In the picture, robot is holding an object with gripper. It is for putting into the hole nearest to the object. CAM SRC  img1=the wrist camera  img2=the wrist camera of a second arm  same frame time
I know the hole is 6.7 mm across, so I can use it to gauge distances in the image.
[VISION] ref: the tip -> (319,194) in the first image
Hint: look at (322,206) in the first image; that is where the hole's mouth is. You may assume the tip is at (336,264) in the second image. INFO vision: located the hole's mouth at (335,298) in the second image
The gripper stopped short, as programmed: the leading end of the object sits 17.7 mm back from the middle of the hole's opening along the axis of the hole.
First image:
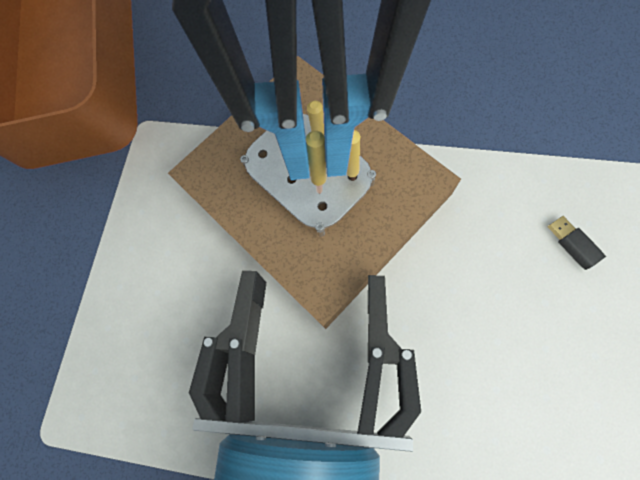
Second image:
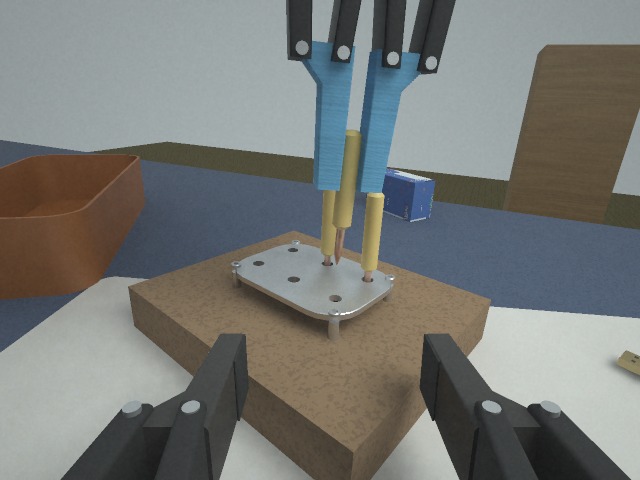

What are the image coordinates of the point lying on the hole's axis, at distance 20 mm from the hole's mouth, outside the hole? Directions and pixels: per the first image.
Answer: (319,193)
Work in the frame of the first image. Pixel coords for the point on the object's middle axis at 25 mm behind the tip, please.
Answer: (318,174)
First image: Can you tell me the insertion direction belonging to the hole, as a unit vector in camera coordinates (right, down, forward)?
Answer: [0.08, 0.28, 0.96]
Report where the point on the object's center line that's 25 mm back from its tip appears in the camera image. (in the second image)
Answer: (342,214)
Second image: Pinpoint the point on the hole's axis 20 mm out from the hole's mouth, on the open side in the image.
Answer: (337,261)
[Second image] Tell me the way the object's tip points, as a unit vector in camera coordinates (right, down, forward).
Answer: [-0.09, 0.93, 0.35]
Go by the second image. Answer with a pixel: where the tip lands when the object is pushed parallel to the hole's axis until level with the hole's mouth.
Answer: (334,297)
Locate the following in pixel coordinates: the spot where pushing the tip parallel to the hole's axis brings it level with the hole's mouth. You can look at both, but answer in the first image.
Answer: (322,205)
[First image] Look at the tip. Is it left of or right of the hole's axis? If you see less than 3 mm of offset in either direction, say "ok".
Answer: ok
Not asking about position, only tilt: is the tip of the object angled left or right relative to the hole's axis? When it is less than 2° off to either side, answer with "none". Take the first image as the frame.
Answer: left
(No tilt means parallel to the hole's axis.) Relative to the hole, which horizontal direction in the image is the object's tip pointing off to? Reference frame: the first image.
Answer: Left
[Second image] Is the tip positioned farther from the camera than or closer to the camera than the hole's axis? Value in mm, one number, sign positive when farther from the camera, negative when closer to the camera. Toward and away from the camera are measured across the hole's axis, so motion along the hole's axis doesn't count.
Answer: 0.6
